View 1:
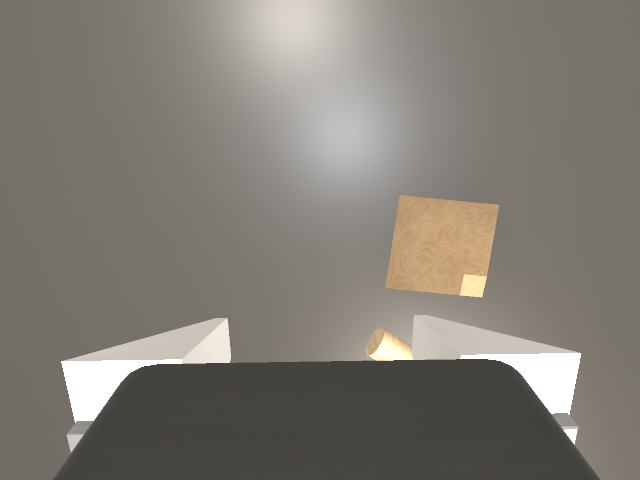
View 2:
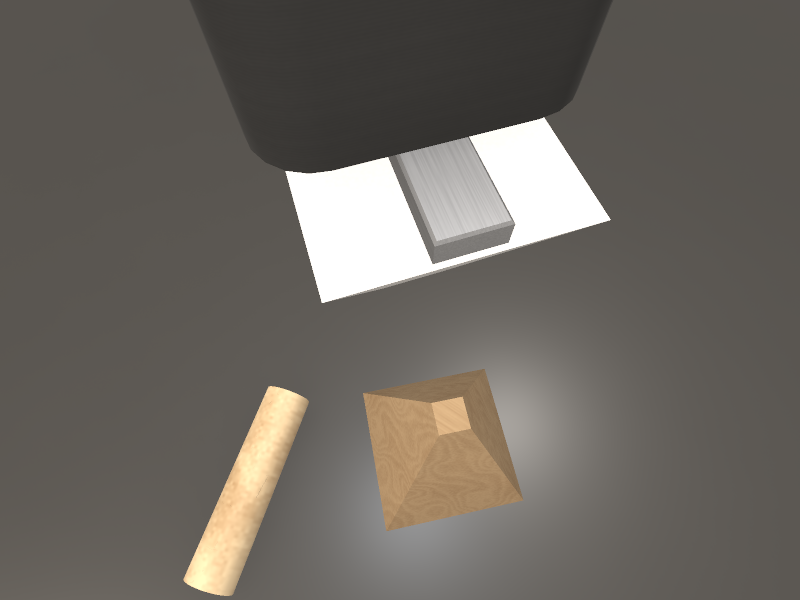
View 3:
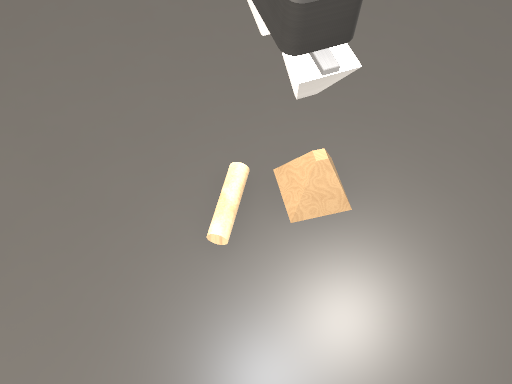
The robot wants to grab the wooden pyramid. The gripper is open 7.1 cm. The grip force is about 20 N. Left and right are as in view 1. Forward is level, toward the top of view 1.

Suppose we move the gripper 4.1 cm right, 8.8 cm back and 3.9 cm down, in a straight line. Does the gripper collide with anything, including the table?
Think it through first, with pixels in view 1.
Path of the gripper's tip: (321, 336) to (397, 443)
Height above the table: 9.4 cm to 5.6 cm
Nothing is in the way.
Answer: No
